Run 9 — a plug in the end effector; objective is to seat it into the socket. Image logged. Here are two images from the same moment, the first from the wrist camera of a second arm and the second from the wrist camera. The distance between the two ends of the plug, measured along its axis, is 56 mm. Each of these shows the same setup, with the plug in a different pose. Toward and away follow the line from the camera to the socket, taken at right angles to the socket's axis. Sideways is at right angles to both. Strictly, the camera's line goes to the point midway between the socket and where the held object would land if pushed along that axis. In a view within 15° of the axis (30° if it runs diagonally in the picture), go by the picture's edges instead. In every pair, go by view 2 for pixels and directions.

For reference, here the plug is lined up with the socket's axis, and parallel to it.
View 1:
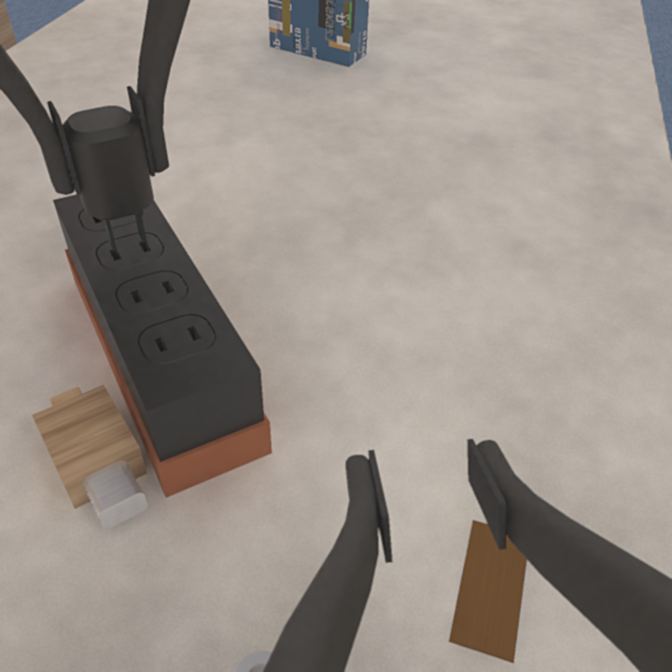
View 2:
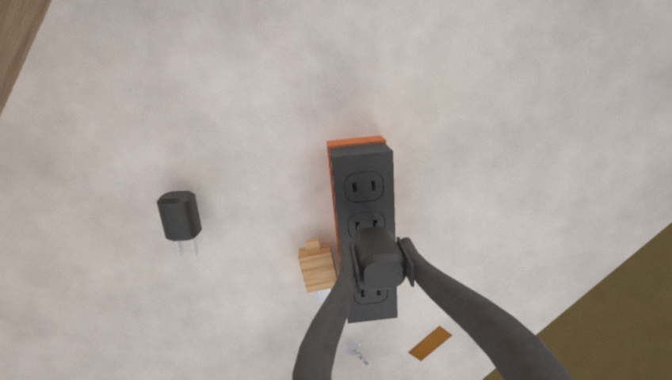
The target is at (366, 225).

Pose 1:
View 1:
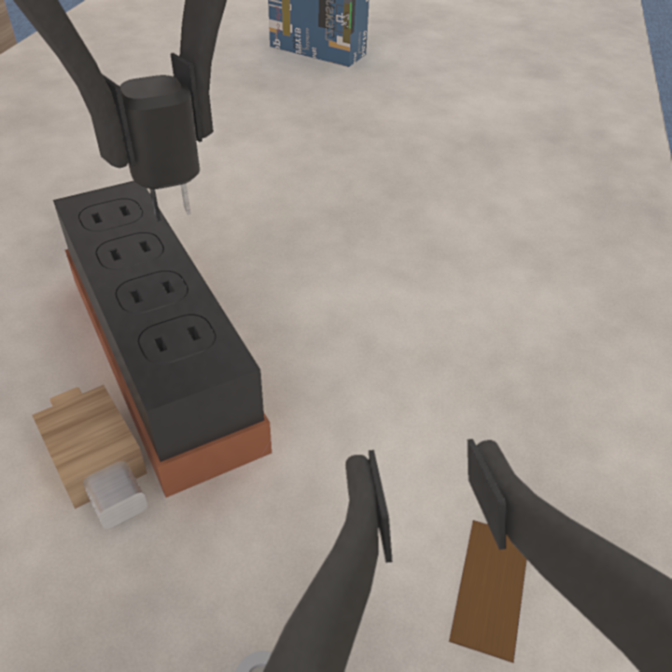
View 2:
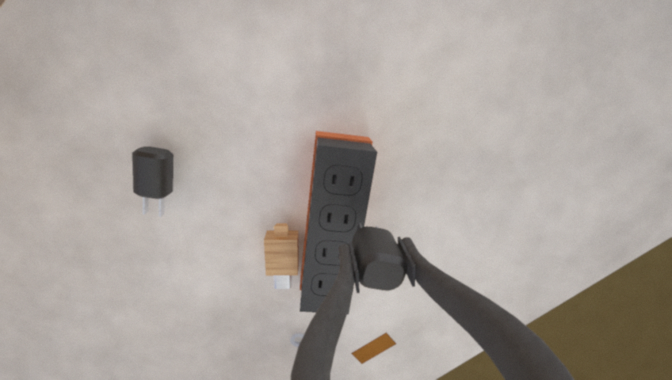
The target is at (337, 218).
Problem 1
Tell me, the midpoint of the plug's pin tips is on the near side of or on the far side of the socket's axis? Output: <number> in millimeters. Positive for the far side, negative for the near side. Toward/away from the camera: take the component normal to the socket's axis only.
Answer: 7
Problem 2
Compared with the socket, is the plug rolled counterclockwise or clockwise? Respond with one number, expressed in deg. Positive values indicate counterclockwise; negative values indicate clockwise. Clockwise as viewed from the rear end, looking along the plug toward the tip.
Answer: -6
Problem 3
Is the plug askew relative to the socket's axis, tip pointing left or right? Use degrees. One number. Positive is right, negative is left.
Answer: 0
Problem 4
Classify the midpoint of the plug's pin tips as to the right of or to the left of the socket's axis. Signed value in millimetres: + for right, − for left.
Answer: 19
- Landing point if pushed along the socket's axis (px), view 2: (364, 220)
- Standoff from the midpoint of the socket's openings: 12 mm

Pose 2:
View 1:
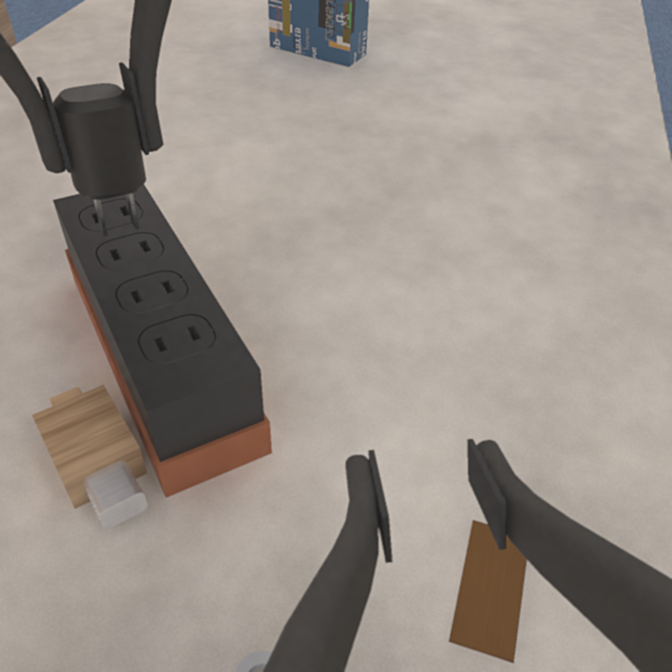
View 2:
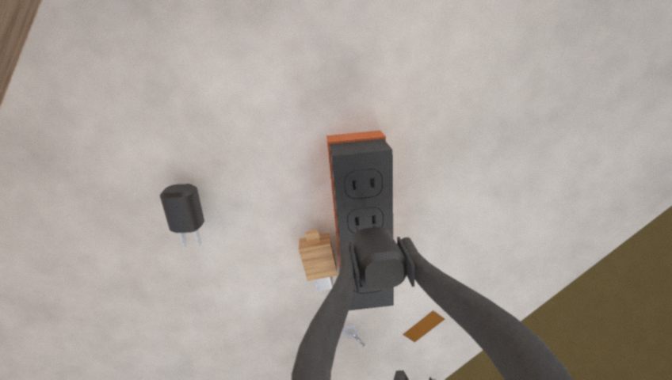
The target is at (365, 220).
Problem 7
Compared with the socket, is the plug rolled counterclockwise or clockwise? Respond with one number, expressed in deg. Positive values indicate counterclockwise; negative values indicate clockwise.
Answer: 0
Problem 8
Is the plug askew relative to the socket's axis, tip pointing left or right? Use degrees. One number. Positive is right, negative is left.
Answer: -4
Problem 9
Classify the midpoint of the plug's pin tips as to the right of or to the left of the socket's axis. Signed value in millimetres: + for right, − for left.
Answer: -2
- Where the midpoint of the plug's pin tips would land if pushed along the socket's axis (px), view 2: (362, 221)
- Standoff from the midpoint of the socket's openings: 12 mm

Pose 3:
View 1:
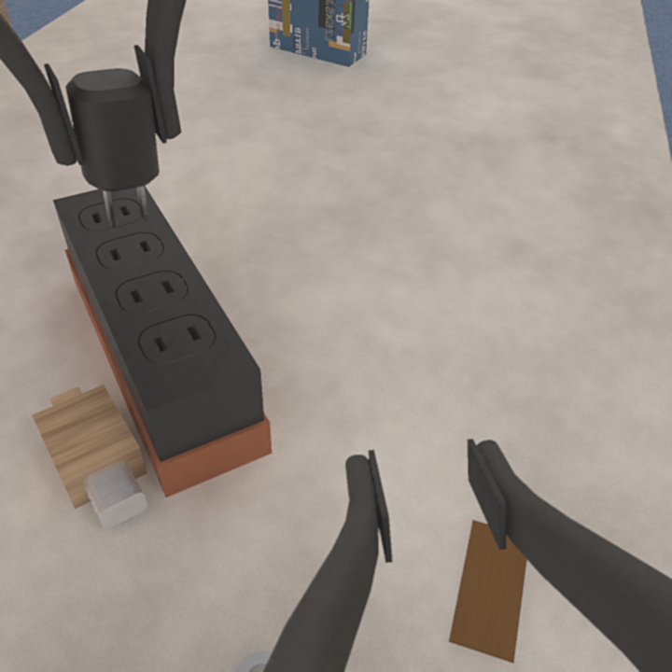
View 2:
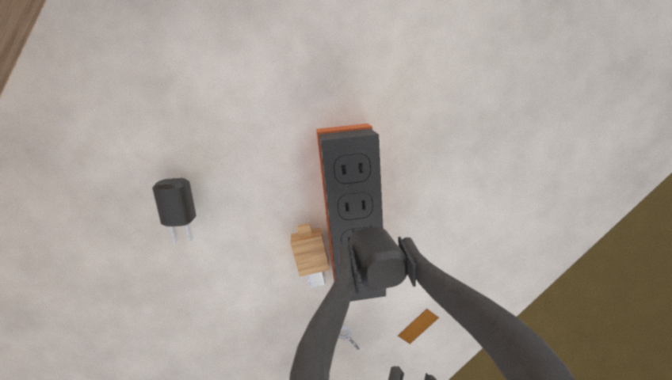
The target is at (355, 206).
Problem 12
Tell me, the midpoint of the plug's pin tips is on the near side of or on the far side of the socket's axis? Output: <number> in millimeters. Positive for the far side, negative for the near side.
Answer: 10
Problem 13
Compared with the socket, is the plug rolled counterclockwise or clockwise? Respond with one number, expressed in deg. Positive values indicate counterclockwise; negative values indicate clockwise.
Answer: 0
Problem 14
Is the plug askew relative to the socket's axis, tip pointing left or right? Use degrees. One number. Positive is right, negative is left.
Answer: -4
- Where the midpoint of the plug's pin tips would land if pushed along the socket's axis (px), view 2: (356, 217)
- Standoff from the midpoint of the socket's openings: 21 mm

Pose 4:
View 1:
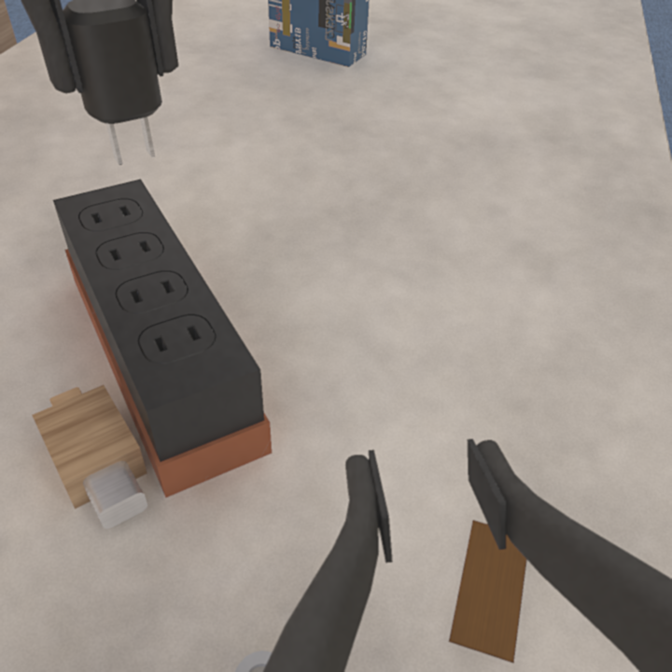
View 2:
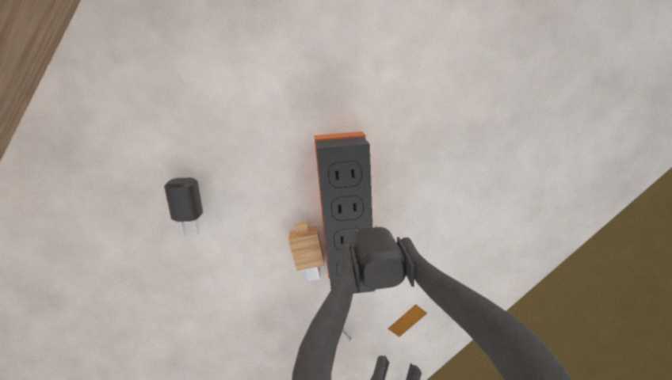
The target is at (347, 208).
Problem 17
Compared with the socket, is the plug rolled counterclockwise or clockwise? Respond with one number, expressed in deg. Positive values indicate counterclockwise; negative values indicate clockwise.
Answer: 1
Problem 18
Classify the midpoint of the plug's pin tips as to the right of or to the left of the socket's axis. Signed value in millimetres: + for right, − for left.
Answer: 9
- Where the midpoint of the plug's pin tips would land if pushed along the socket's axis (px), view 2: (358, 207)
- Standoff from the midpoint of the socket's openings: 41 mm

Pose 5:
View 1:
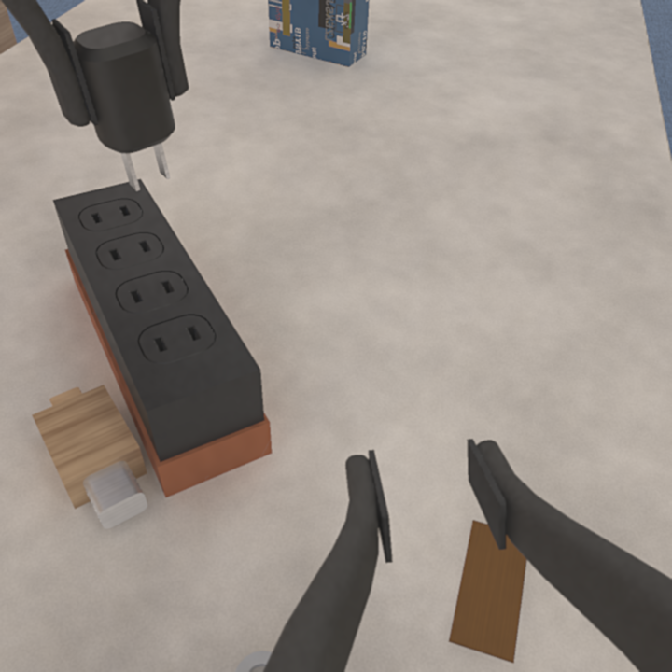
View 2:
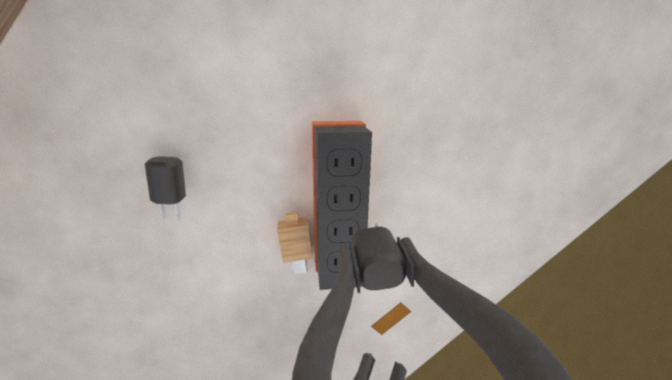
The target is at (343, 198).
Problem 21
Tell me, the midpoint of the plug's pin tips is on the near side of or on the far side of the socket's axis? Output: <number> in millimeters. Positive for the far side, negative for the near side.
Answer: 13
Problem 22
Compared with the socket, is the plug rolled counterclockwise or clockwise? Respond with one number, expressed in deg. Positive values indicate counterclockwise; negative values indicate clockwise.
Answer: 7
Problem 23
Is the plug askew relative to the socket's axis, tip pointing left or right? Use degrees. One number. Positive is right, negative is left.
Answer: 3
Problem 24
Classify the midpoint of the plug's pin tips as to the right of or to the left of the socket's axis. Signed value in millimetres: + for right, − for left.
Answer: 7
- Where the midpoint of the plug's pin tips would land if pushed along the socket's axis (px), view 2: (357, 208)
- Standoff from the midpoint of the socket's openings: 35 mm
